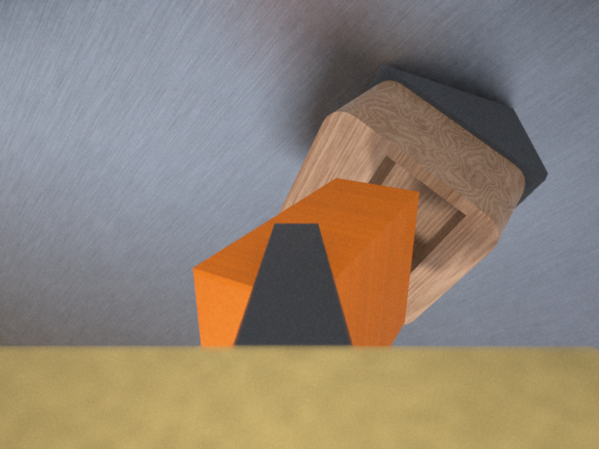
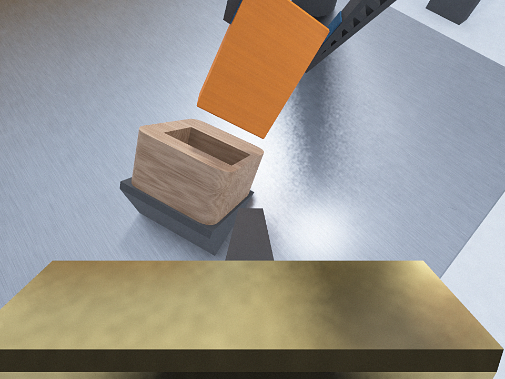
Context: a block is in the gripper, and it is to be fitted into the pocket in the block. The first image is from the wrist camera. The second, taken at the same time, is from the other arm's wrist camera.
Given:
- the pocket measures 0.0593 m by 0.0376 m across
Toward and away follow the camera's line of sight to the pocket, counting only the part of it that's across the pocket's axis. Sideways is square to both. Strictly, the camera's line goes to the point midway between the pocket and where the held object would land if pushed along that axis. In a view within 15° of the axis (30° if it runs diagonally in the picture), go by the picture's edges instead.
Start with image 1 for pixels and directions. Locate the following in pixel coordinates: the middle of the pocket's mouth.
(388, 231)

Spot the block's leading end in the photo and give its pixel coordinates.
(372, 250)

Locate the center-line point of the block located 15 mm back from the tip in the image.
(356, 267)

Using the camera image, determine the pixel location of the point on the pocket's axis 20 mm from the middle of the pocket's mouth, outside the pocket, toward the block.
(367, 256)

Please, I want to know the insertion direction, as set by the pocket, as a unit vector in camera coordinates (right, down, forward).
[0.55, -0.48, 0.68]

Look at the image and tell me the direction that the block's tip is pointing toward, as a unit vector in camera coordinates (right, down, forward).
[0.49, -0.35, 0.80]

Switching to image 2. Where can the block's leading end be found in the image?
(230, 116)

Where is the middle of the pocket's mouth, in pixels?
(209, 144)

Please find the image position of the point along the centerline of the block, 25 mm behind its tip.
(246, 85)

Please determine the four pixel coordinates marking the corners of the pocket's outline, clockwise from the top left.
(163, 132), (191, 127), (250, 154), (231, 165)

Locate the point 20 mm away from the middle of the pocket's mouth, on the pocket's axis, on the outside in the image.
(215, 120)

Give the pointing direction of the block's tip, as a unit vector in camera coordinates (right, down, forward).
[-0.49, 0.75, 0.45]

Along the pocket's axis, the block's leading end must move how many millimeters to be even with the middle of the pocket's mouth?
26.9 mm

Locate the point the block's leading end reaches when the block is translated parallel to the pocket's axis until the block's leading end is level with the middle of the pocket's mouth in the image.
(220, 149)

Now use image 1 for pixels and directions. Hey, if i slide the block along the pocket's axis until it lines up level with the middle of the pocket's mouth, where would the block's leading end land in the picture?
(401, 216)

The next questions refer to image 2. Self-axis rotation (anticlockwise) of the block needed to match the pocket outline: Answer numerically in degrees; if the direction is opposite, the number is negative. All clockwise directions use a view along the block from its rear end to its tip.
-30

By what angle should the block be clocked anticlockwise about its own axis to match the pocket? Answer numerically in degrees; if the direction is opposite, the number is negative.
-30

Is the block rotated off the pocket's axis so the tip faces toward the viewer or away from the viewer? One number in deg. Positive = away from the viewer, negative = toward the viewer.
4

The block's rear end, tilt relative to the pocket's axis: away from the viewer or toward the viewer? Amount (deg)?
4° toward

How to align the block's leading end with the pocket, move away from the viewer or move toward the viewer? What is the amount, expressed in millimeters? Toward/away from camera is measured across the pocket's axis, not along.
4.6 mm away

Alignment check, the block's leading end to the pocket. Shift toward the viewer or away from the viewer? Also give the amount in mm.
4.6 mm away

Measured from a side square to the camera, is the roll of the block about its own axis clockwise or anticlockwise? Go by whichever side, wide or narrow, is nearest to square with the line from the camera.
Anticlockwise

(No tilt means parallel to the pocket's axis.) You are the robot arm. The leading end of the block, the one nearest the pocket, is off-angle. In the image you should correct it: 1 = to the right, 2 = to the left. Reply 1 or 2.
1

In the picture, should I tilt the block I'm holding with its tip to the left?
No
